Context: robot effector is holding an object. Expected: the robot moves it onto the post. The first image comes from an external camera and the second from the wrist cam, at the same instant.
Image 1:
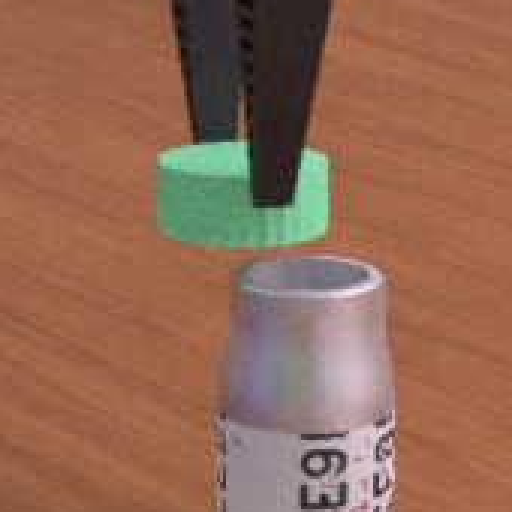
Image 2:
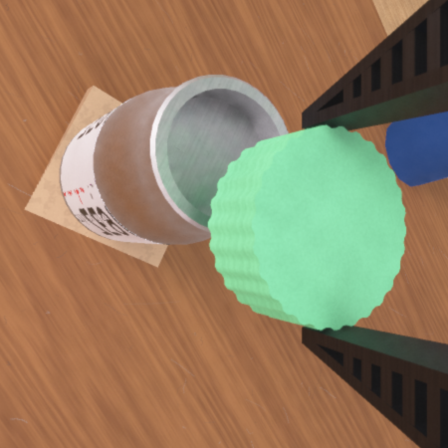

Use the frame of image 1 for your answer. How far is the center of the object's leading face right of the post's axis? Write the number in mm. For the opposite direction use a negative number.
-20.4
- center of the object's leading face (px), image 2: (290, 227)
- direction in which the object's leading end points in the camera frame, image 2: [-0.62, 0.00, 0.78]
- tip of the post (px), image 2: (230, 155)
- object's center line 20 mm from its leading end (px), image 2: (334, 227)
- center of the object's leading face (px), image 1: (242, 226)
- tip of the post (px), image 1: (307, 273)
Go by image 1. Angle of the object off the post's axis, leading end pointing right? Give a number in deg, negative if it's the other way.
0.0
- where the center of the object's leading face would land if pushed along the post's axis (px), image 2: (269, 227)
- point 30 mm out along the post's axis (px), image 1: (308, 180)
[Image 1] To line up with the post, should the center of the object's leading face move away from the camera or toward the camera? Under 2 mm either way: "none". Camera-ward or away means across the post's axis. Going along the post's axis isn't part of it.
toward
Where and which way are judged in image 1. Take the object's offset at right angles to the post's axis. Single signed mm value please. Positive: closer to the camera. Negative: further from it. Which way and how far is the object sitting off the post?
-16.2
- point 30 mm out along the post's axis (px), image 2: (289, 141)
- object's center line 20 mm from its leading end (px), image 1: (242, 164)
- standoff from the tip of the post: 11.2 mm
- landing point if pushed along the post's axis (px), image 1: (242, 260)
